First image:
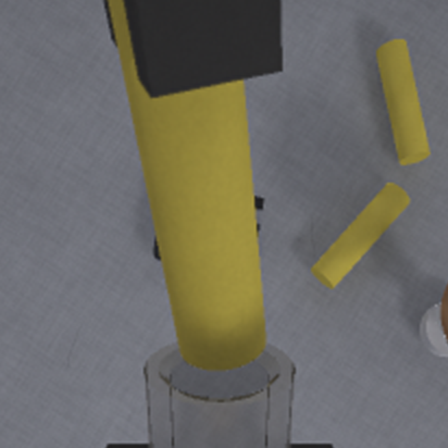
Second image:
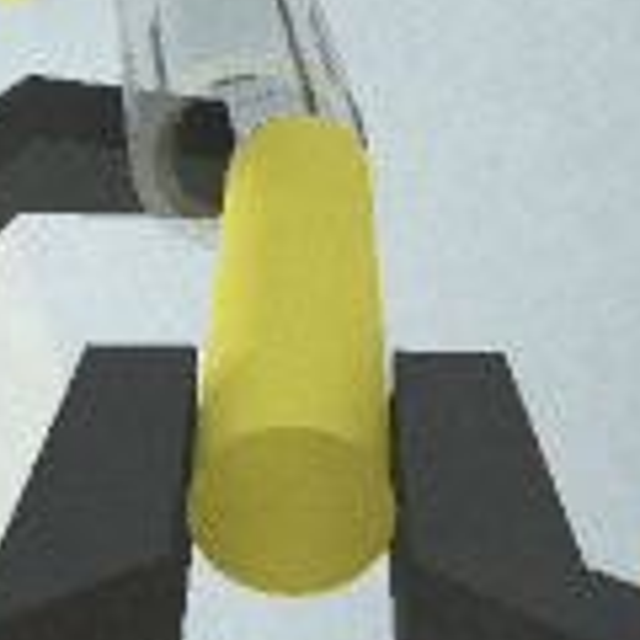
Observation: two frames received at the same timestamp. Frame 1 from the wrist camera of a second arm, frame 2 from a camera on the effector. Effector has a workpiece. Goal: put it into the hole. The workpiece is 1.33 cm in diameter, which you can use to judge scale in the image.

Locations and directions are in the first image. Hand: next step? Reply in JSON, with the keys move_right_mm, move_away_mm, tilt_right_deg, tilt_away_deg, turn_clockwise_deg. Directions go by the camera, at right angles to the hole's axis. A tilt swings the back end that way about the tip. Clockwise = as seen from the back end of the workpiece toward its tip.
{"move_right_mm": -0.5, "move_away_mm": -4.7, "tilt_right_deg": 7, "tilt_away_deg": 12, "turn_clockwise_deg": 0}

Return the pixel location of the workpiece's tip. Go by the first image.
[222, 342]

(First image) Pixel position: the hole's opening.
[219, 367]

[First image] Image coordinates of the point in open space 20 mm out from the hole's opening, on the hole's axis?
[219, 231]

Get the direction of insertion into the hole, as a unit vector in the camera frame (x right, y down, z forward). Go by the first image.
[0.00, 0.87, 0.49]

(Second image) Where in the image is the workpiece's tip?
[299, 179]

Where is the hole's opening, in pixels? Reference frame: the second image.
[249, 157]

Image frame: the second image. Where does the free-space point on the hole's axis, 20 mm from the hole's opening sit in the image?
[280, 291]

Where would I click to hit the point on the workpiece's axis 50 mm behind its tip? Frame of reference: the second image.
[291, 508]

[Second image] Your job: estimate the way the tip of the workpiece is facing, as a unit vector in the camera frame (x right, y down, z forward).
[0.03, -0.44, 0.90]

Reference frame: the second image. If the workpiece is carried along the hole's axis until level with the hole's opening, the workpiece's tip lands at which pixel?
[296, 169]

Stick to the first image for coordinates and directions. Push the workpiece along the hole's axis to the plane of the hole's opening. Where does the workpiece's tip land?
[222, 353]

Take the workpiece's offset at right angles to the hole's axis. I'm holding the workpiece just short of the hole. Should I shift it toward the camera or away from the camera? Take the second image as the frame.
I should shift it toward the camera.
